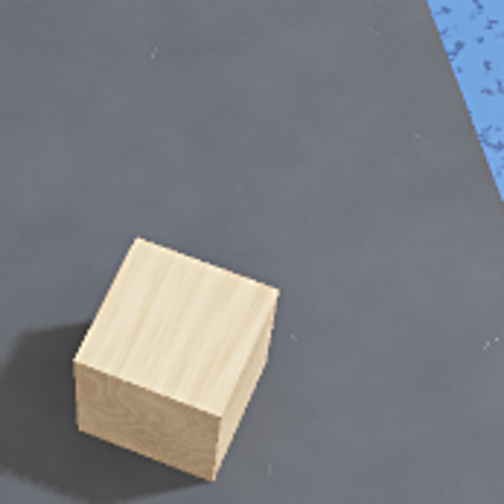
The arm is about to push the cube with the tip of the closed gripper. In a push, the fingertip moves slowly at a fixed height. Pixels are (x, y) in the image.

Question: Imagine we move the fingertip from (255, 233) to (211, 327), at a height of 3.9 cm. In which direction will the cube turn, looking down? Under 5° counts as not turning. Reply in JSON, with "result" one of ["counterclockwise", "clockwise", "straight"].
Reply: {"result": "clockwise"}

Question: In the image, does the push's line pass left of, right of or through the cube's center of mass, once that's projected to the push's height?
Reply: Right of it

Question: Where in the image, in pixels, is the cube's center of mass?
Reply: (175, 361)

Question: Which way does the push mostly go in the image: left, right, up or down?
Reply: down
